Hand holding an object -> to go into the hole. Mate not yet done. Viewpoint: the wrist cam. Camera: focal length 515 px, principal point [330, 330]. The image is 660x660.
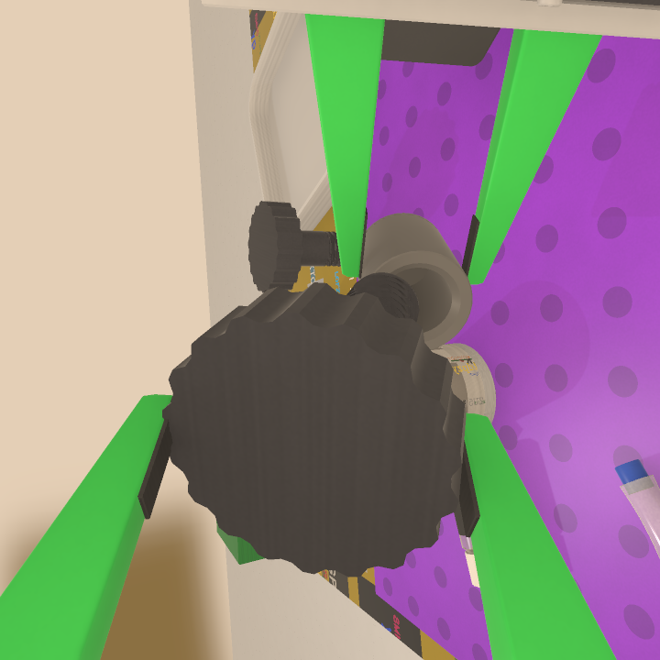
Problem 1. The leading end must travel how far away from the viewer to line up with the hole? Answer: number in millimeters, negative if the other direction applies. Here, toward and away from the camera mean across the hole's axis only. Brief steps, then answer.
Leading end at [383, 306], hole at [416, 304]
Gap along the axis ≈ 6.7 mm
Pushed straight in, it lands at [381, 296]
Its miss has a component of 17.2 px toward the viewer
Scale that way ≈ 3.23 px/mm
Offset = 17.2 / 3.23 = 5.3 mm
Answer: 5.3

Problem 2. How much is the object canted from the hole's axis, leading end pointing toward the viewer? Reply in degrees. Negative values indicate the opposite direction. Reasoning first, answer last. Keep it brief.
Leading end at [383, 306]
50 mm back along its center line: [332, 399]
If it were straight, that would be at [405, 418]
The difference has a component of 29.2 px toward the viewer
At about 4.54 px/mm, that's 29.2 / 4.54 = 6.4 mm
Its tail end leans asin(6.4 / 50) = 7° that way, so its leading end points away from the viewer
Answer: -7

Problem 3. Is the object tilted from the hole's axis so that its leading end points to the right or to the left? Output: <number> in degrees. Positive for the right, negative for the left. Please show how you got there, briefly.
Leading end at [383, 306]
50 mm back along its center line: [332, 399]
If it were straight, that would be at [405, 418]
The difference has a component of 64.7 px to the left
At about 5.43 px/mm, that's 64.7 / 5.43 = 11.9 mm
Its tail end leans asin(11.9 / 50) = 14° that way, so its leading end points to the right
Answer: 14
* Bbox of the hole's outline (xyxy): [380, 270, 453, 336]
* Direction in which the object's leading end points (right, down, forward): [0.28, -0.38, 0.88]
